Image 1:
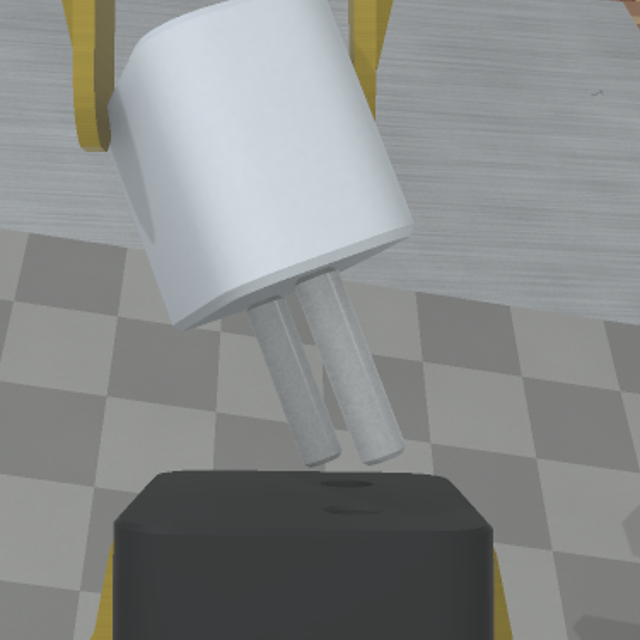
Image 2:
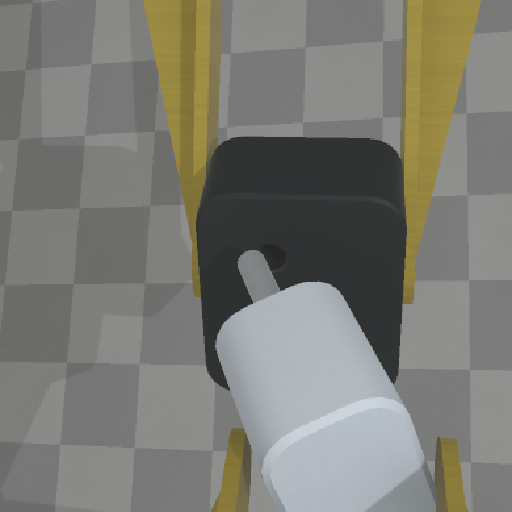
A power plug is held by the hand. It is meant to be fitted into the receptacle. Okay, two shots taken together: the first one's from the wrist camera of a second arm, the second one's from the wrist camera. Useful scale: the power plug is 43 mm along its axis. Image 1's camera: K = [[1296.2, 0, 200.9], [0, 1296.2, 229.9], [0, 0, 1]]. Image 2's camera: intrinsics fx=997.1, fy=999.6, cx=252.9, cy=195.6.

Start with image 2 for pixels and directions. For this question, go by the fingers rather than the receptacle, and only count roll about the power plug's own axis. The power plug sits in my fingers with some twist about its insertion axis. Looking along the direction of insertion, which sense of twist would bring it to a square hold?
Clockwise
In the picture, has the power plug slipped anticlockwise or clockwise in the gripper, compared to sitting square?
anticlockwise
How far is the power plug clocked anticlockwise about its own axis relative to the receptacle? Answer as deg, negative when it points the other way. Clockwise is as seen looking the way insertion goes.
17
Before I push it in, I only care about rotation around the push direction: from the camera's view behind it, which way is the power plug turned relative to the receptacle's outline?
Counterclockwise
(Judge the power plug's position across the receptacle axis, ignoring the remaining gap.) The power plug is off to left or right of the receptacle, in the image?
Left
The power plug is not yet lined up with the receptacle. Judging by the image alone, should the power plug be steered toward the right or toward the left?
Toward the right
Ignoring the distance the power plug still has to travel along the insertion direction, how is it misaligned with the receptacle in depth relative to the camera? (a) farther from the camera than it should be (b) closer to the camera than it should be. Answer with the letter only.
b
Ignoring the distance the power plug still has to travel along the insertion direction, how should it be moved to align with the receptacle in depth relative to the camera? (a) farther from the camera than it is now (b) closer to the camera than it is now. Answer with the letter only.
a
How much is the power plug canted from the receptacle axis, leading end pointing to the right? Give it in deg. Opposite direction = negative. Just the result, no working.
-21
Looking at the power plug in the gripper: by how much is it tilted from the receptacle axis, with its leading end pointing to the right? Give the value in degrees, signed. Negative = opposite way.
-21
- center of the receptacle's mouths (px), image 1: x=349, y=495
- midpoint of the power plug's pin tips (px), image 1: x=352, y=460
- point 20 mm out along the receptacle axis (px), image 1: x=348, y=297
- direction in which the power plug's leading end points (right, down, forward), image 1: [0.35, 0.93, -0.11]
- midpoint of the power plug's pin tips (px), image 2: x=268, y=301
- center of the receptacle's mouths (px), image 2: x=271, y=304
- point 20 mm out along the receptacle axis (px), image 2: x=261, y=387
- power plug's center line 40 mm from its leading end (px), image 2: x=353, y=487
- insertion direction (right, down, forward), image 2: [0.09, -0.53, 0.84]
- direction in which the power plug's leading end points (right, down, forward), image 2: [-0.27, -0.52, 0.81]
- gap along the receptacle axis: 4 mm
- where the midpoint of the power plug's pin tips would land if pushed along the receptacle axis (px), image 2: x=270, y=286
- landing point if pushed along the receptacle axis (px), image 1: x=352, y=501
